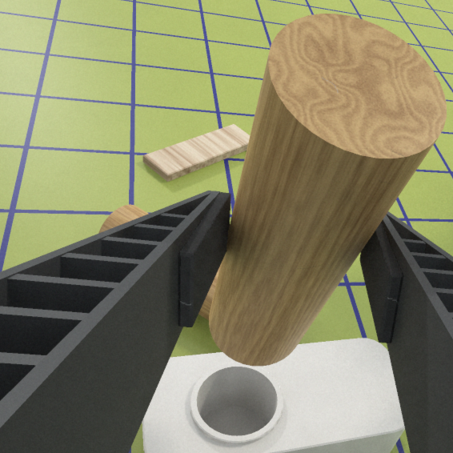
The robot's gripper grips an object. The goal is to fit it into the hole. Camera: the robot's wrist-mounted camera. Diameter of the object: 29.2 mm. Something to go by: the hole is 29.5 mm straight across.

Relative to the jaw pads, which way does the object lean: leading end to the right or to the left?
left
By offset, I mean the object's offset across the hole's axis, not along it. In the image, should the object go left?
Yes
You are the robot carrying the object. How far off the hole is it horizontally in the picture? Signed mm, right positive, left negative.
+2 mm
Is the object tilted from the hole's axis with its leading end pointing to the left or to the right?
left
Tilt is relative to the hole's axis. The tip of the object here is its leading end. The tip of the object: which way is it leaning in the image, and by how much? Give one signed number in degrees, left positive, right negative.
5.3°
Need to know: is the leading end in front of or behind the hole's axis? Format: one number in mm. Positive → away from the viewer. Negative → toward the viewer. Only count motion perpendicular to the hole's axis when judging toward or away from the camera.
1
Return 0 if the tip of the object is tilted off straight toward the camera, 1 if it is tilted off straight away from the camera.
1
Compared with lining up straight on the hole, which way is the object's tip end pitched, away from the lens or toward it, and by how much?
Away from the lens, 15.8°
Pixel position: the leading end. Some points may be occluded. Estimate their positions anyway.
(257, 321)
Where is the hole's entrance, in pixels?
(237, 399)
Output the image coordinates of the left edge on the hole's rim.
(197, 394)
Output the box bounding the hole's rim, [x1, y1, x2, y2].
[196, 366, 277, 435]
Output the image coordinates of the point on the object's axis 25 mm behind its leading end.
(271, 287)
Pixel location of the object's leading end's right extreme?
(302, 329)
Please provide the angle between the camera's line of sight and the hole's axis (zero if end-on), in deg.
30.7
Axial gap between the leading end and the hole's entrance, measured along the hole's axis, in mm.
47 mm
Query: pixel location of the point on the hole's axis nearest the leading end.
(250, 322)
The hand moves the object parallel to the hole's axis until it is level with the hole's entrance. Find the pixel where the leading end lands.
(243, 398)
